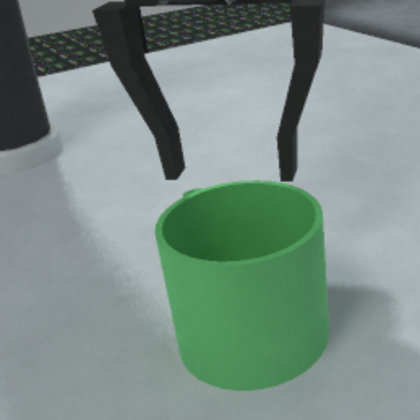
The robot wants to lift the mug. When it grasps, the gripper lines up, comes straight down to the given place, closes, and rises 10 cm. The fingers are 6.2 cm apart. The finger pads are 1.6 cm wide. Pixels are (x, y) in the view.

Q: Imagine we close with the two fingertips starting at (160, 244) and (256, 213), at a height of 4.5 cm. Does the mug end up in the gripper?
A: Yes.
